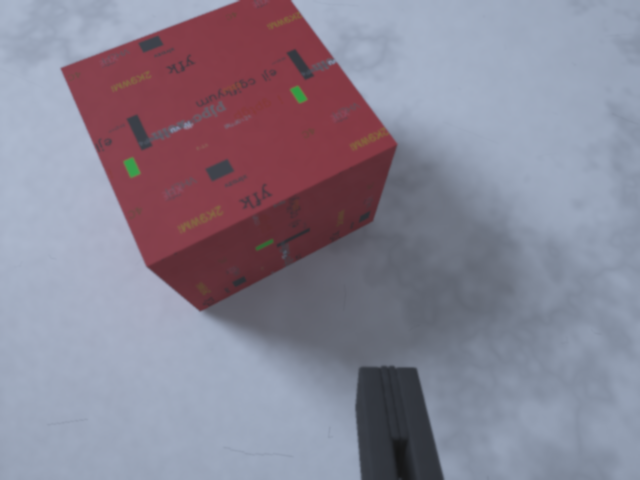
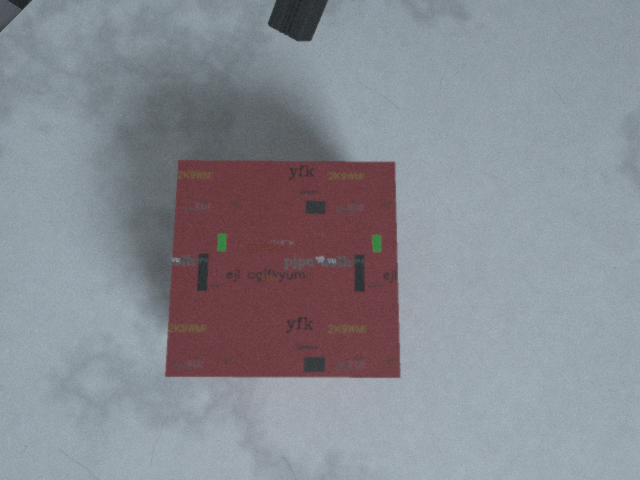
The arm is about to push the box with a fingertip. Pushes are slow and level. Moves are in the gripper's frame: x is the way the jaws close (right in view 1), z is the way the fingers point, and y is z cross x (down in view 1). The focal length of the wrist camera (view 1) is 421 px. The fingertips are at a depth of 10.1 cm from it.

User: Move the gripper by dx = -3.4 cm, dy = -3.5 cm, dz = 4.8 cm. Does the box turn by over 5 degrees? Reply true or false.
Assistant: false

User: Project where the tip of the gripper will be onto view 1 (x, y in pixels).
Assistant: (257, 168)

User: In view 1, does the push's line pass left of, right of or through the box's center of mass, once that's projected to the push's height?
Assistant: Through it
